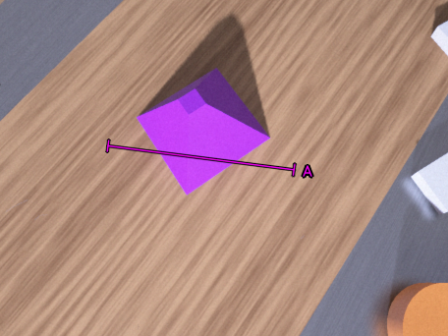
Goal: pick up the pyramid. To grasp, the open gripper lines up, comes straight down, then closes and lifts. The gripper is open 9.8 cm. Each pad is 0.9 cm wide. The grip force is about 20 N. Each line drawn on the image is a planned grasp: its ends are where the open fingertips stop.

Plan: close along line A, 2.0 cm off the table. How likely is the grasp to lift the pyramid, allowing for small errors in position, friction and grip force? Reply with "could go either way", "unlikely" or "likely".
unlikely
